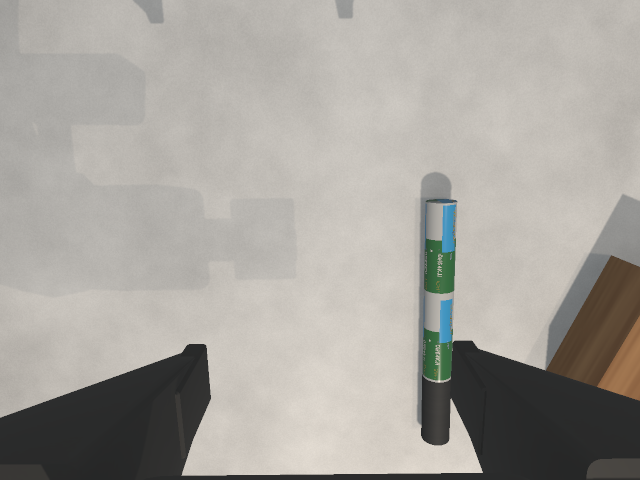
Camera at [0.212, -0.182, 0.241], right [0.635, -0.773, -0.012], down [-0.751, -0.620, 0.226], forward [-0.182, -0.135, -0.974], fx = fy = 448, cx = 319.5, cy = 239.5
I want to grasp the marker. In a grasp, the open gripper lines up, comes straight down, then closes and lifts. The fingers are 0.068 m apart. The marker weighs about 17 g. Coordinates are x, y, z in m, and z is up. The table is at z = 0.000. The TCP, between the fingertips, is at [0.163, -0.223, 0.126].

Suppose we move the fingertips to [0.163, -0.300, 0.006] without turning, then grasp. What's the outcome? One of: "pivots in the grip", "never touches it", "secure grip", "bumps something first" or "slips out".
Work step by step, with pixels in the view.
Open fingertips: [370, 342] and [491, 340]
Their height above the table: 0.006 m
Way in: clear.
The fingers overlap it by 0.010 m from their tips.
Width at the pads: 0.016 m
Once gripped, the pads press on it head-on.
Weight: about 17 g
Center of mass: [438, 326], 0.010 m horizontally from the middle of where it's gripped
The pads can hold that.
Answer: secure grip

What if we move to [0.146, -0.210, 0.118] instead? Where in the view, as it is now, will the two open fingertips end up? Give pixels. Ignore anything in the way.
[146, 372] and [370, 369]
